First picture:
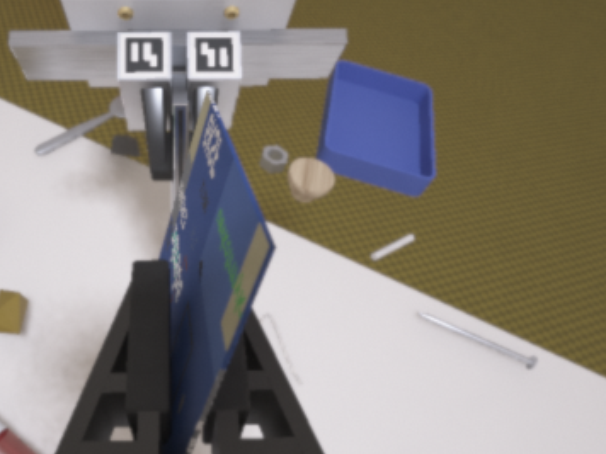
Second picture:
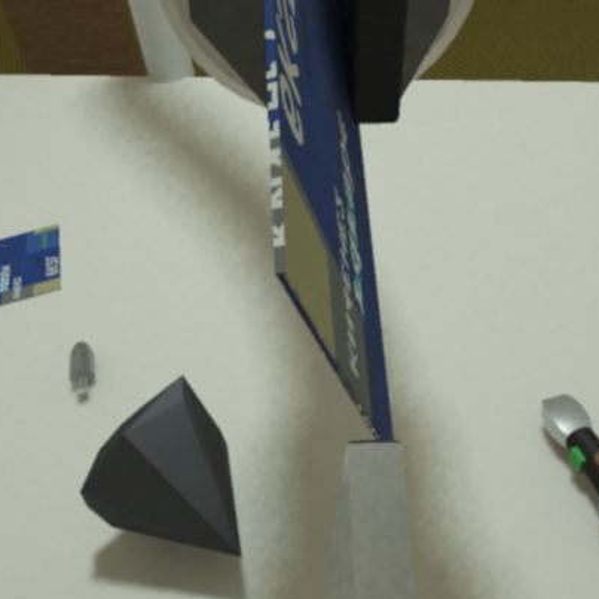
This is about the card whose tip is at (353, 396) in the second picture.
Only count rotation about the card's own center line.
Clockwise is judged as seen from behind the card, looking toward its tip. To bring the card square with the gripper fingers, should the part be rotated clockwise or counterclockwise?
Counterclockwise
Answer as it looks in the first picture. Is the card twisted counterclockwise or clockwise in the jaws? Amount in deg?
Clockwise, 16°
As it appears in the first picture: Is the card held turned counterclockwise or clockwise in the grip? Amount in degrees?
Clockwise, 16°
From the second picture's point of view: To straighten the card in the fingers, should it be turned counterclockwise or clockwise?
Clockwise
